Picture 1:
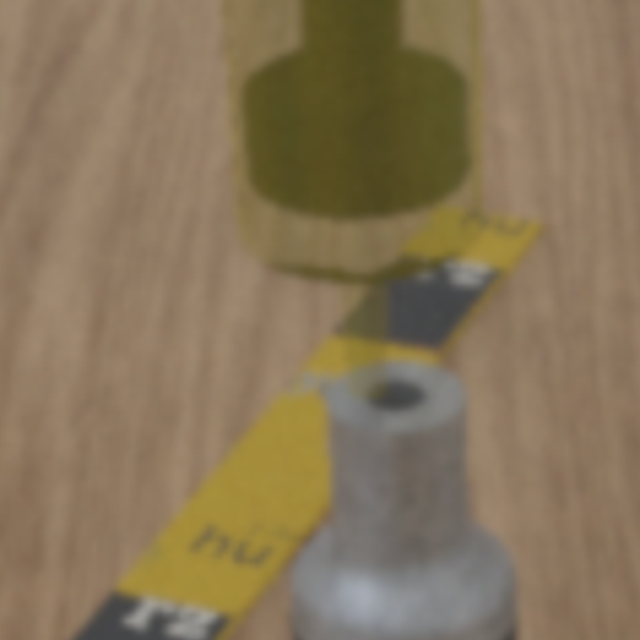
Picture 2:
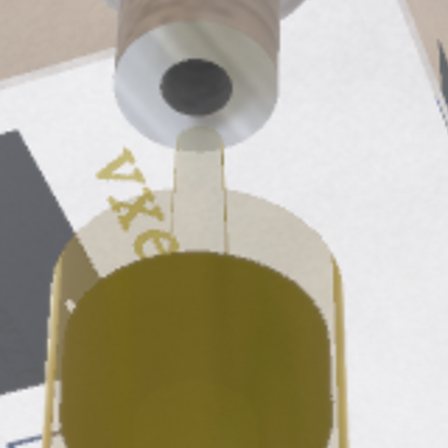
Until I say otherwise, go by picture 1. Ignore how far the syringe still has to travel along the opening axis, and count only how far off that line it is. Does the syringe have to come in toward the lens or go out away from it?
out
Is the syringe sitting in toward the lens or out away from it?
in
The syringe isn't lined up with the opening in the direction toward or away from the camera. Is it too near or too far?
Too near
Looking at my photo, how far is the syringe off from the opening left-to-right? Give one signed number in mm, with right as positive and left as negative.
-2 mm
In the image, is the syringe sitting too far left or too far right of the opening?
Left
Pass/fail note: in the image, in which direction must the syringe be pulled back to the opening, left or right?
Right
